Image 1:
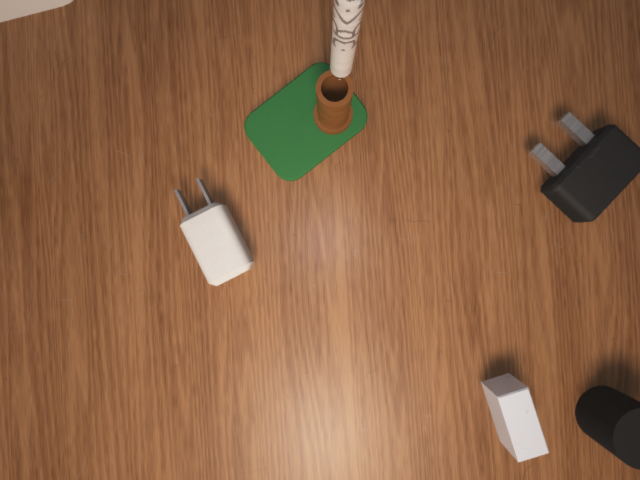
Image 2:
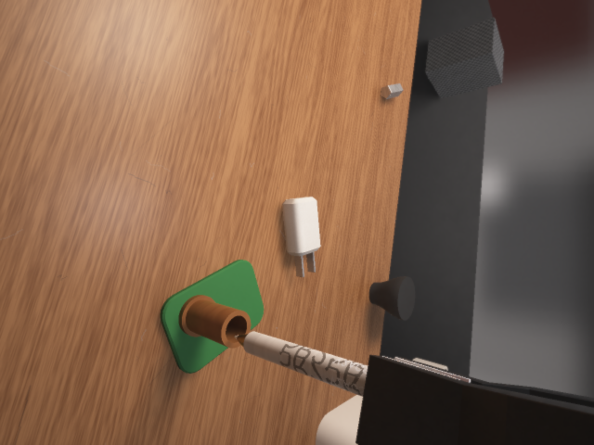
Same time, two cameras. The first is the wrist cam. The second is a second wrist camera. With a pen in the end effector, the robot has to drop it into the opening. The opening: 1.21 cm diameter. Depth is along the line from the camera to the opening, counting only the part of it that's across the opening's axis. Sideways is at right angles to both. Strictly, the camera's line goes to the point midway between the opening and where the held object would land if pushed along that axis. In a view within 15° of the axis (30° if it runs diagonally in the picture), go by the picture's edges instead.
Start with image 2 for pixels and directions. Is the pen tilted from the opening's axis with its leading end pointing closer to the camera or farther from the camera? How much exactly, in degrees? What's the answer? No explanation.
1 degree farther
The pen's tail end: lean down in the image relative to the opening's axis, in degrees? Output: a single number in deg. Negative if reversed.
-1
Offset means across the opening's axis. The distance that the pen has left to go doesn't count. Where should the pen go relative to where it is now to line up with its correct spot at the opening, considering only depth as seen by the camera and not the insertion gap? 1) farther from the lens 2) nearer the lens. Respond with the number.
1
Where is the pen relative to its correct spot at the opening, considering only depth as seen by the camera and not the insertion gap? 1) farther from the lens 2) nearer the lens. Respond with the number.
2
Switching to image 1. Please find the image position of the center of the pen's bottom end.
(339, 78)
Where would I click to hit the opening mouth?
(334, 88)
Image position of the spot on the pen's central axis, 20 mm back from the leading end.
(342, 55)
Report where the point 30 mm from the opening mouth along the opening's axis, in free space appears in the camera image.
(336, 50)
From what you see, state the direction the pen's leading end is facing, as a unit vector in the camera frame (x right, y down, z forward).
[-0.01, -0.02, 1.00]
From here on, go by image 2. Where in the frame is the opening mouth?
(236, 329)
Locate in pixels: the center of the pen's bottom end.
(235, 336)
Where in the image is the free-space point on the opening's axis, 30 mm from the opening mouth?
(284, 346)
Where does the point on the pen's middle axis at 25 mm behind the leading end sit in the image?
(274, 350)
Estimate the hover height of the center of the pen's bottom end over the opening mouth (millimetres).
2.7
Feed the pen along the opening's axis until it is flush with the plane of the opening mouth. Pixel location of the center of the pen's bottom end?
(231, 335)
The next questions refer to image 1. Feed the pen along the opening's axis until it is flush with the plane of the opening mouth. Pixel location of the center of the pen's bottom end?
(339, 81)
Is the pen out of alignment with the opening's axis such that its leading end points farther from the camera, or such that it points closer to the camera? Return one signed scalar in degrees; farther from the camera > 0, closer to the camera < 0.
2
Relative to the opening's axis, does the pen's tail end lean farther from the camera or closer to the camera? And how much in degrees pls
2 degrees closer
